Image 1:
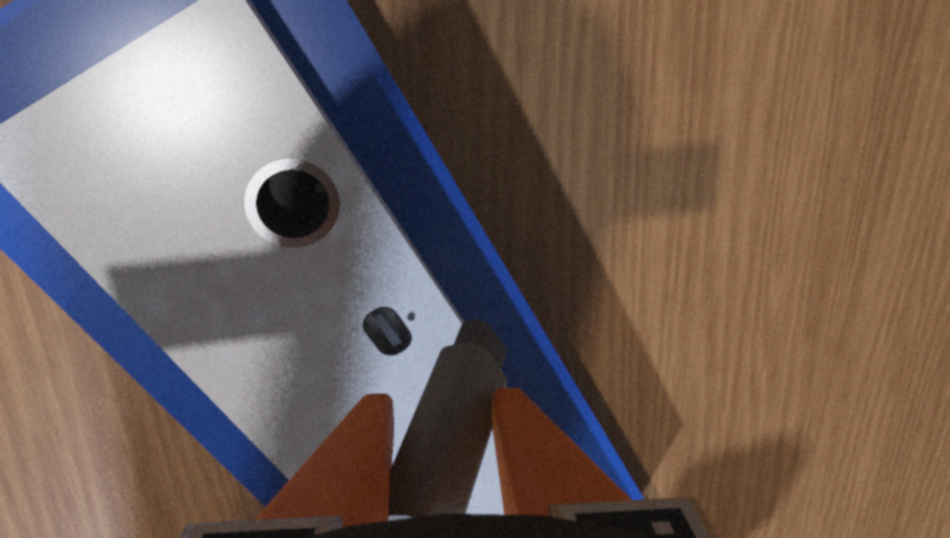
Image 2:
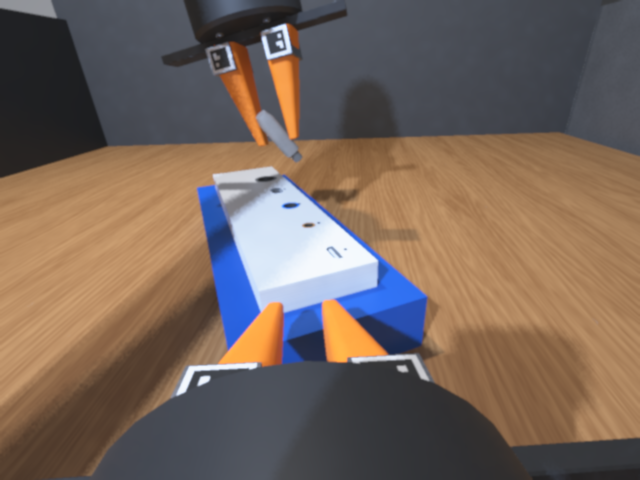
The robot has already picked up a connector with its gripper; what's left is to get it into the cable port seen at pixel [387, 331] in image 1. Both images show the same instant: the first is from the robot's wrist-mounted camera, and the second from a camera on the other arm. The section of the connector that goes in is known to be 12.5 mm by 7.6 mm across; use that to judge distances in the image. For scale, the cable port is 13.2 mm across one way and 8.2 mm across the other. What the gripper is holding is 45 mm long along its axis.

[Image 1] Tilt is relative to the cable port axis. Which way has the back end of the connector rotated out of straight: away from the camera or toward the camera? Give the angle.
Away from the camera, 12°
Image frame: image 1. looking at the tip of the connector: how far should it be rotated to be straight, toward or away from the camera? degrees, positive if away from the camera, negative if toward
+12°
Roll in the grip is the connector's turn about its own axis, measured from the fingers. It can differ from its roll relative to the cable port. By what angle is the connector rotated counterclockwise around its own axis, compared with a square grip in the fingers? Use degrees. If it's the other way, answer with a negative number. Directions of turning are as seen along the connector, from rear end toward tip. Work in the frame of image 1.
31
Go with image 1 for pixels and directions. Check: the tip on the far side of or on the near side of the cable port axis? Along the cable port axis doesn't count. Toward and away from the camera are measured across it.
near side
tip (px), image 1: (484,338)
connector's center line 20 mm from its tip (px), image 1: (456,413)
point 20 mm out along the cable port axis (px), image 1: (399,372)
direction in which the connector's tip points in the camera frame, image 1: [0.28, -0.66, 0.70]
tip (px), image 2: (297,158)
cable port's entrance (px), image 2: (276,190)
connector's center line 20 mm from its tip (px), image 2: (282,140)
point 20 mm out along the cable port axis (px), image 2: (274,166)
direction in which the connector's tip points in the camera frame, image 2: [0.57, 0.57, 0.59]
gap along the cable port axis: 24.6 mm
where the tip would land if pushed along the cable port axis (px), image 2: (300,187)
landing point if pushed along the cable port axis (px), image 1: (458,293)
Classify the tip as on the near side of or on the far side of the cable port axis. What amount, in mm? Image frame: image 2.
3.7 mm to the far side
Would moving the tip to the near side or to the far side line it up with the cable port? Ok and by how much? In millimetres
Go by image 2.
3.7 mm to the near side
